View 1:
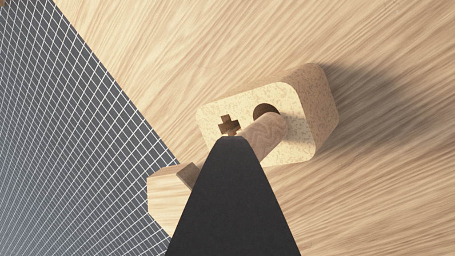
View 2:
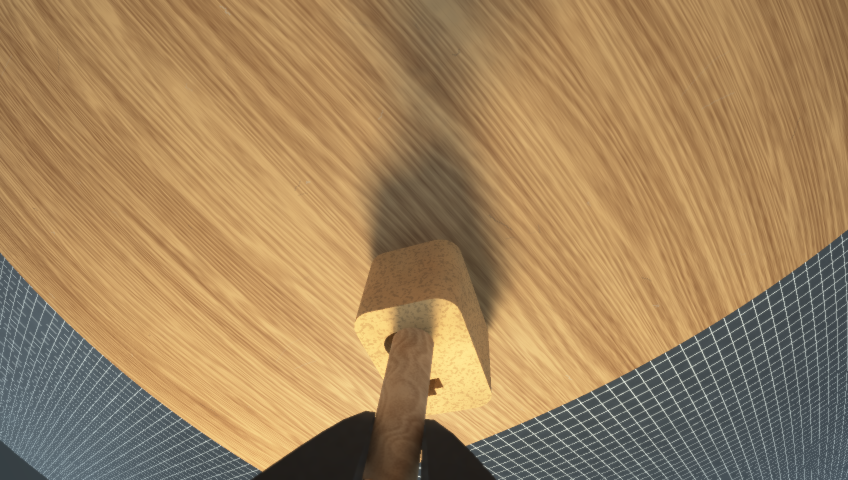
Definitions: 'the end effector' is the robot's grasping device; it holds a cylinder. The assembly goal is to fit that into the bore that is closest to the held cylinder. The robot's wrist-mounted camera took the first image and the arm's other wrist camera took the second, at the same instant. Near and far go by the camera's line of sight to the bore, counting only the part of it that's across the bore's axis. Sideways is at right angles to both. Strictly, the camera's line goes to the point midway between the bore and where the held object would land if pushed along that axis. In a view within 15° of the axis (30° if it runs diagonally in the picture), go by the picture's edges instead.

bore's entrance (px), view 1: (266, 118)
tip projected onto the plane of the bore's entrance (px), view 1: (274, 125)
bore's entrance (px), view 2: (404, 346)
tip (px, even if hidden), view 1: (274, 126)
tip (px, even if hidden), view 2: (413, 340)
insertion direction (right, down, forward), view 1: [0.53, -0.38, 0.76]
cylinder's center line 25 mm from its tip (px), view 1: (256, 141)
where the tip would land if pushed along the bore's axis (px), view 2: (413, 339)
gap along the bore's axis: 0.5 mm
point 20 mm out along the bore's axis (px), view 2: (400, 377)
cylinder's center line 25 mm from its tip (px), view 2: (407, 378)

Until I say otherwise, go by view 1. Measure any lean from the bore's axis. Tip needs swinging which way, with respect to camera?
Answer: Toward the camera.

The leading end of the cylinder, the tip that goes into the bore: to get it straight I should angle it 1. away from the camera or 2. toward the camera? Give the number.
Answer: 2
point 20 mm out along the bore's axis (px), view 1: (251, 130)

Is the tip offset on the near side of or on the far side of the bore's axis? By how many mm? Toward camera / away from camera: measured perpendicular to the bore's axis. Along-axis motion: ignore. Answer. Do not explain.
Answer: 0.7 mm to the near side

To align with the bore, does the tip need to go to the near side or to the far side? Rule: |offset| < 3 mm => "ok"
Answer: ok
